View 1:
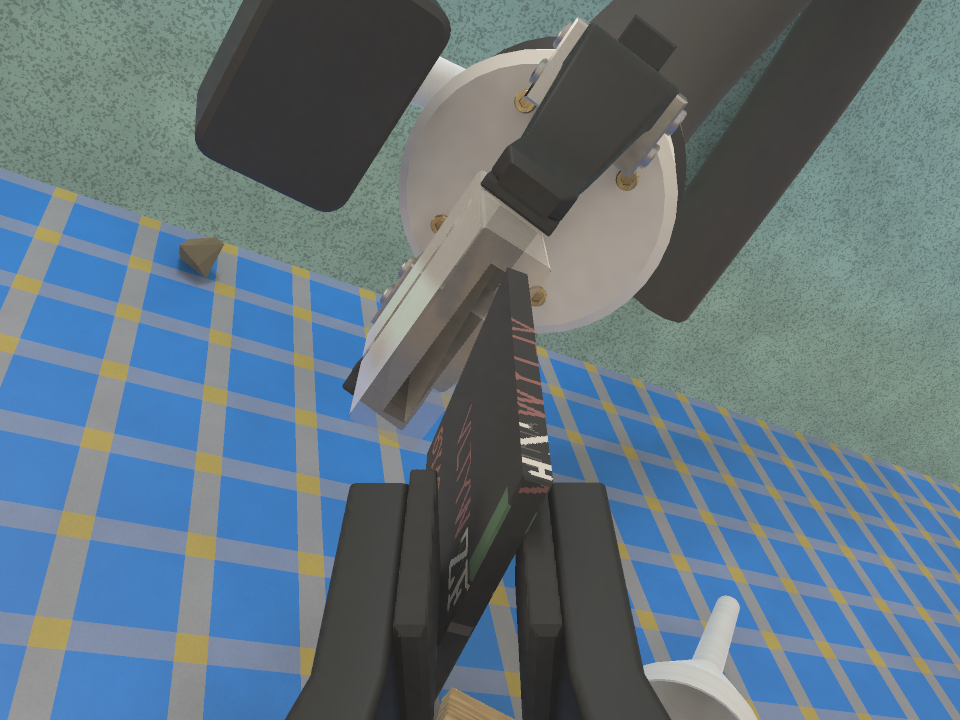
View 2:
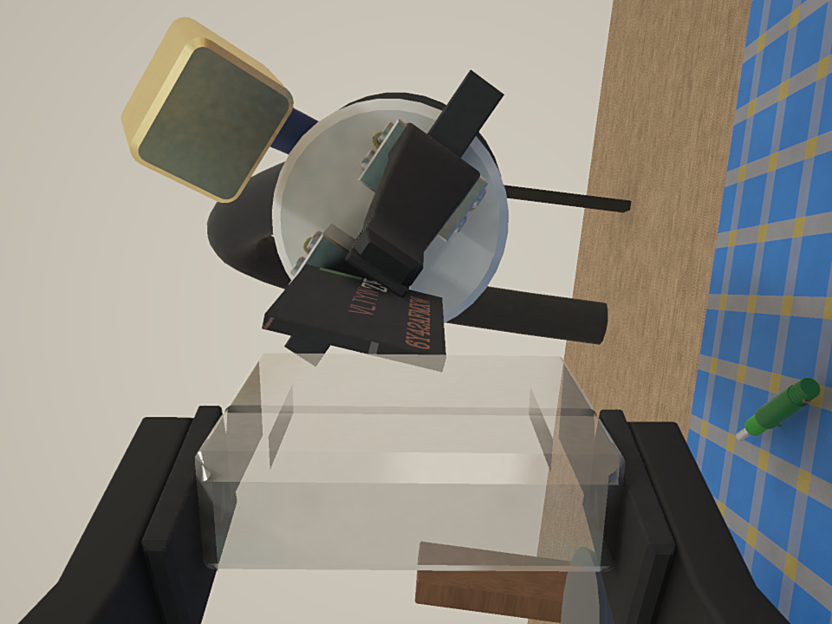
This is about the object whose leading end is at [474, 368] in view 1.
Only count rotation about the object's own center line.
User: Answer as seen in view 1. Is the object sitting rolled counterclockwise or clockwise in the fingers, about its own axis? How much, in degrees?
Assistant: clockwise, 20.7°
